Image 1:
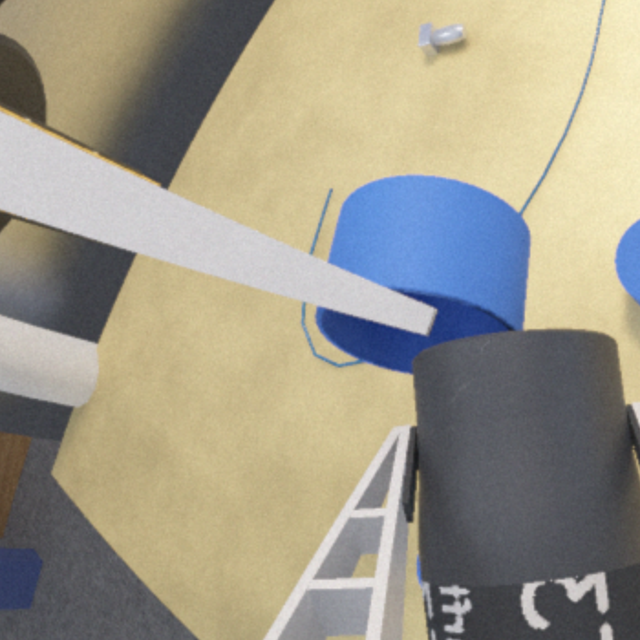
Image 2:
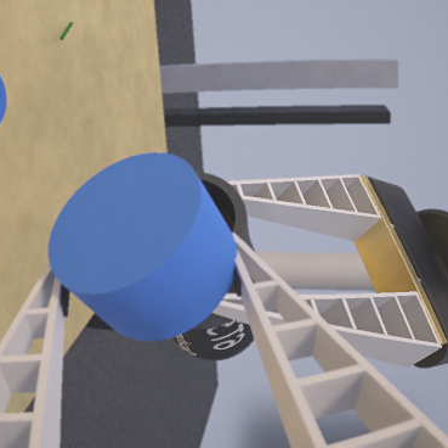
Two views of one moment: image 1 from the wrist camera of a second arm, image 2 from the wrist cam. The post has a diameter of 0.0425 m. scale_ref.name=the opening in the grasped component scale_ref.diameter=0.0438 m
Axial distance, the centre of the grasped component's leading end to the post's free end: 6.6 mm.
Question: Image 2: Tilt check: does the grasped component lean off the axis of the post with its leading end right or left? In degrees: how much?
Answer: 12° right

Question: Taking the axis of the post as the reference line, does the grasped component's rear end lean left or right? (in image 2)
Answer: Left

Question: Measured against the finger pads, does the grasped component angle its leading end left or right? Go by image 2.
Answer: Right

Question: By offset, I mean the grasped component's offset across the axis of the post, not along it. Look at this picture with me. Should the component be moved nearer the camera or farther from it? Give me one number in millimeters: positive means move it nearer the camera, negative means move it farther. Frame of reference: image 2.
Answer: -20 mm

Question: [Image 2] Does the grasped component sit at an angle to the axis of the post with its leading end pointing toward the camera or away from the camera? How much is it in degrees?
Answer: 12° toward

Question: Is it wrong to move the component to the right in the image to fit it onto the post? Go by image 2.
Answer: No
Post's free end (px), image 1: [514, 351]
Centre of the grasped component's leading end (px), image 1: [417, 338]
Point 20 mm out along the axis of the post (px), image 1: [505, 259]
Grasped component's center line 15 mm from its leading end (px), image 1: [426, 279]
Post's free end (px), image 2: [183, 219]
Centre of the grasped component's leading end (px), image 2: [164, 271]
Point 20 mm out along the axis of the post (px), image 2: [172, 184]
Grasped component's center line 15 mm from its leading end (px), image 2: [141, 243]
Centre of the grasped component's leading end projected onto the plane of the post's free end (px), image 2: [169, 280]
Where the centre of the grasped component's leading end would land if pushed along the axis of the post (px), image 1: [419, 367]

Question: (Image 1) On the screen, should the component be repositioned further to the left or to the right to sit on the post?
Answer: It should be repositioned further to the right.
